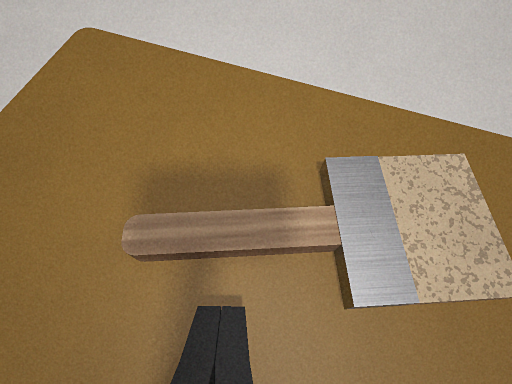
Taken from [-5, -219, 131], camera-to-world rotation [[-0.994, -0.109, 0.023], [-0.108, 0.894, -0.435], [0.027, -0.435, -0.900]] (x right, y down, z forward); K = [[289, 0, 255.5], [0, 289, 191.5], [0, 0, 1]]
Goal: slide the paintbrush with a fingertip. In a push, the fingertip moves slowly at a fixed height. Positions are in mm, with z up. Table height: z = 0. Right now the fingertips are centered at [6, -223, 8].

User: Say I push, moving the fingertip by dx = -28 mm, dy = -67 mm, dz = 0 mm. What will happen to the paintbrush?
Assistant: It slides, and turns clockwise by about 30° (seen from above).

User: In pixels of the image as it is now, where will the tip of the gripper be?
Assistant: [299, 176]

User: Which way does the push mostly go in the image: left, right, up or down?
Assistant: up

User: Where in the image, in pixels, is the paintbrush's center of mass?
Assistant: [354, 227]

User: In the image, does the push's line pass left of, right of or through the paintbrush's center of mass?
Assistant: Left of it

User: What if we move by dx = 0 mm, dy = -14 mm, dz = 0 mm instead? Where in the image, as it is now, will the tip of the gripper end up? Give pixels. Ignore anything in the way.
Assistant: [227, 280]

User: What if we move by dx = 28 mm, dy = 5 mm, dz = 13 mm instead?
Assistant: [135, 322]
